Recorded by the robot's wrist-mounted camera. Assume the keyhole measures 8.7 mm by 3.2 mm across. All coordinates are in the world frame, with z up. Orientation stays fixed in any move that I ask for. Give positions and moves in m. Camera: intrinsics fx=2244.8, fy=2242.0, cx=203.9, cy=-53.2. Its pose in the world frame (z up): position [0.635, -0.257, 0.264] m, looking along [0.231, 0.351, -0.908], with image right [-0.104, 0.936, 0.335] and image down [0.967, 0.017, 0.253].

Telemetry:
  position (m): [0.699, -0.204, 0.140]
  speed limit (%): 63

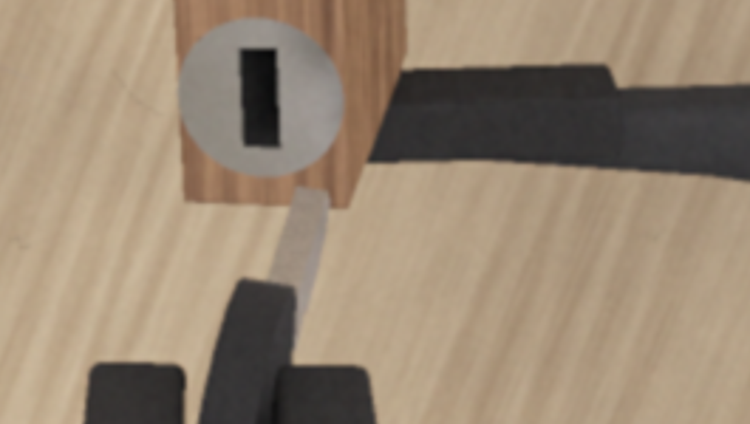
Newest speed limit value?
63%
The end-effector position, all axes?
[0.699, -0.204, 0.140]
